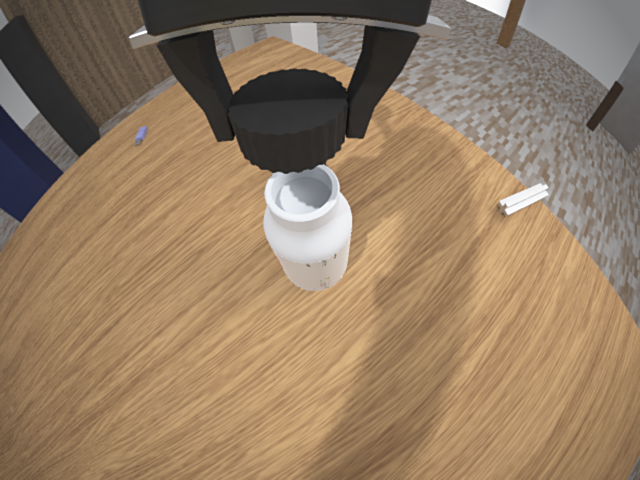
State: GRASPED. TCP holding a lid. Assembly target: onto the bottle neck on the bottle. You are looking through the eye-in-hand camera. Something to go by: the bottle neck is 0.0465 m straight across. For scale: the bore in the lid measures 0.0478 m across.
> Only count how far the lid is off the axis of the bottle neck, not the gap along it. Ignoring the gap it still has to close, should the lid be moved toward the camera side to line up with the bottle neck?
Yes

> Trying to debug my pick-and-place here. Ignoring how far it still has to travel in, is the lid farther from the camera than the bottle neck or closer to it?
Farther

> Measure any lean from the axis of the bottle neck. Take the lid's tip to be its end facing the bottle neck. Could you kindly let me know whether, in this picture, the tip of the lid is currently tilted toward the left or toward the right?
The tip is tilted toward the left.
